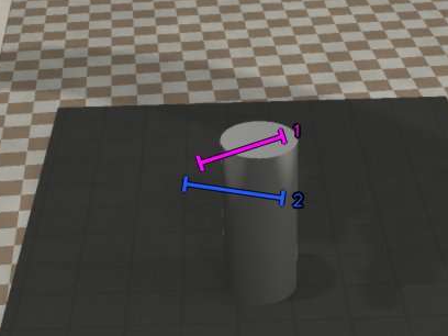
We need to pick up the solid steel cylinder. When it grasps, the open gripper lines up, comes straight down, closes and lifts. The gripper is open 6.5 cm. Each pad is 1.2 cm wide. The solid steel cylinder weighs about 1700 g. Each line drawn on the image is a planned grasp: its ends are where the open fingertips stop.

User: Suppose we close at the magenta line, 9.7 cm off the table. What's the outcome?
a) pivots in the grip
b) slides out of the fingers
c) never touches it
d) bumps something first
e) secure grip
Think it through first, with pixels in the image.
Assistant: Open fingertips: [200, 163] and [282, 136]
Way in: clear.
The fingers overlap it by 1.7 cm from their tips.
They meet a corner or a slope.
That's too steep for friction to hold.
Answer: b
